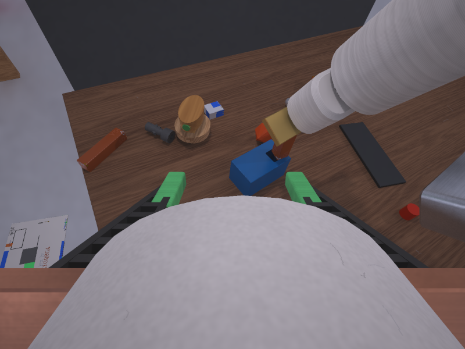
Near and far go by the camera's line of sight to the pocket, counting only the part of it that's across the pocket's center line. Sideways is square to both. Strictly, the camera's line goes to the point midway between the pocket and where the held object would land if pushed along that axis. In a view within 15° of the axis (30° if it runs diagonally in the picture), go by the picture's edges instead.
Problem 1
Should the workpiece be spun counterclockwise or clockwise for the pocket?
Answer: Counterclockwise
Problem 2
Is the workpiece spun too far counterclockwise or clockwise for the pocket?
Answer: Clockwise
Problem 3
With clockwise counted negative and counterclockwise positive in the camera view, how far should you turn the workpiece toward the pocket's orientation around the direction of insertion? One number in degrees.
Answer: +13°
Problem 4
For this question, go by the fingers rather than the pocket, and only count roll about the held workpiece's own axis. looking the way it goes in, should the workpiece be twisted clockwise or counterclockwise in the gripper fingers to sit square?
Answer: counterclockwise
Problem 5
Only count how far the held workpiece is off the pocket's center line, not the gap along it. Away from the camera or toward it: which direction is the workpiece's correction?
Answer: Toward the camera.
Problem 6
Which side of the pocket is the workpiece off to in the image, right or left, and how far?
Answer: Right, 5.0 mm
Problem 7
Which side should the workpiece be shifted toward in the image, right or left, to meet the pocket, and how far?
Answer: Left, 5.0 mm
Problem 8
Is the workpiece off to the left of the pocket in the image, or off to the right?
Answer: It's off to the right.
